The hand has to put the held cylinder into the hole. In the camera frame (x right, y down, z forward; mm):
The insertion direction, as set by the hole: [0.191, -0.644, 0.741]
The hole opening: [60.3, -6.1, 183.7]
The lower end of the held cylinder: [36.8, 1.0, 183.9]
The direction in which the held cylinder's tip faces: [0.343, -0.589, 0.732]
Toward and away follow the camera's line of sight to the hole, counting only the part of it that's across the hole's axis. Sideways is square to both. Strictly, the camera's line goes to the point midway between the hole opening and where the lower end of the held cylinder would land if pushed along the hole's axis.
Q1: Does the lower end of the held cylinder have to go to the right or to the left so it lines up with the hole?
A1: Right

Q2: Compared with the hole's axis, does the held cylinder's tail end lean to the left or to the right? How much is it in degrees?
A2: Left, 9°

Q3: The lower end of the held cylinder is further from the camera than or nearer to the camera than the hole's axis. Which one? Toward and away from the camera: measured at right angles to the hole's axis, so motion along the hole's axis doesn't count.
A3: Further

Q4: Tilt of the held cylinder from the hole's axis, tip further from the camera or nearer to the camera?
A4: Further
